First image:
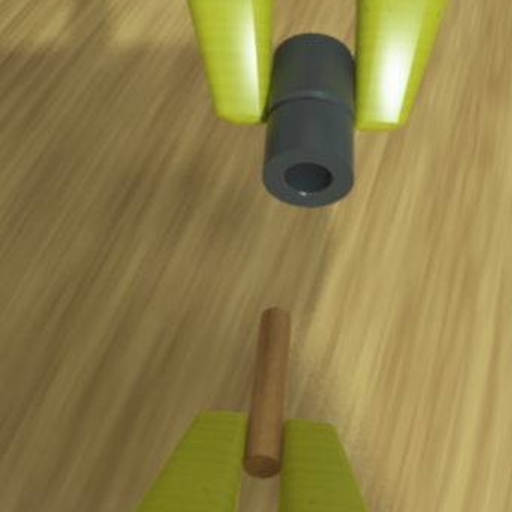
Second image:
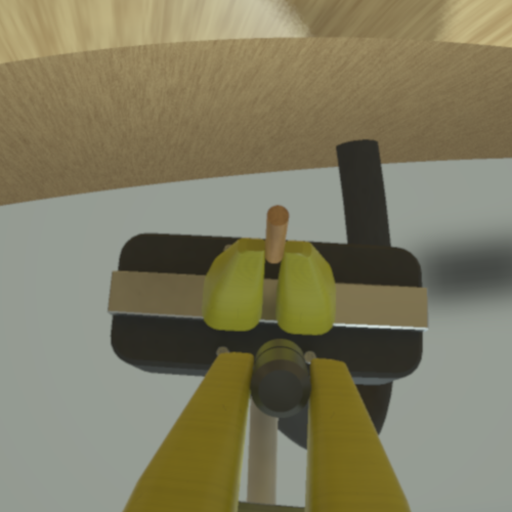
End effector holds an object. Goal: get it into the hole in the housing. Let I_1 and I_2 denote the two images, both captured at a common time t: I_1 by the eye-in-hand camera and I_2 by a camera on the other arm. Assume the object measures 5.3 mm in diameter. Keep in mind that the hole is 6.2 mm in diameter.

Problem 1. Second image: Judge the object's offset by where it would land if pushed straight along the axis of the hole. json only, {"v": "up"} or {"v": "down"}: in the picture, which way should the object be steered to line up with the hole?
{"v": "down"}
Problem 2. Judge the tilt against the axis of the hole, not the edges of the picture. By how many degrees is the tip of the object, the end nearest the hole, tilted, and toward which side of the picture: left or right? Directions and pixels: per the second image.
2.1° to the right
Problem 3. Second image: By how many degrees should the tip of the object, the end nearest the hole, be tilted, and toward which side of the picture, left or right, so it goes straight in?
2.1° to the left
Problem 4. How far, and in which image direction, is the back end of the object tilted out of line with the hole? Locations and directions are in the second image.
2.1° to the left
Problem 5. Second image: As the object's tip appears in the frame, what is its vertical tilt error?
Tip tilted up
